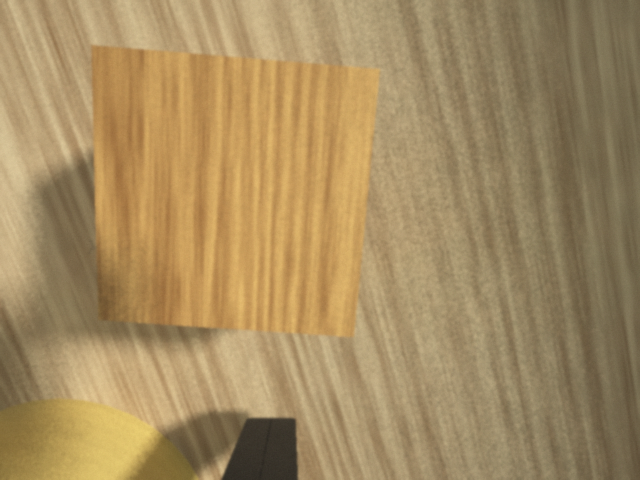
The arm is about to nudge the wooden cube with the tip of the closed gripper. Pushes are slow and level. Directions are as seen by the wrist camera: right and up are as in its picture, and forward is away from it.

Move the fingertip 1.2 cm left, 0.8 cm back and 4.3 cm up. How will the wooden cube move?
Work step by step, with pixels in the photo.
The push goes from (272, 426) to (215, 251).
In the photo, it goes mostly up.
The center of mass is at (253, 193). Projected to the push's height, it's at (258, 192).
The push's line passes left of the center of mass.
Pushing up, left of the center of mass, turns it clockwise.
Answer: It slides, and turns clockwise by about 5° (seen from above).
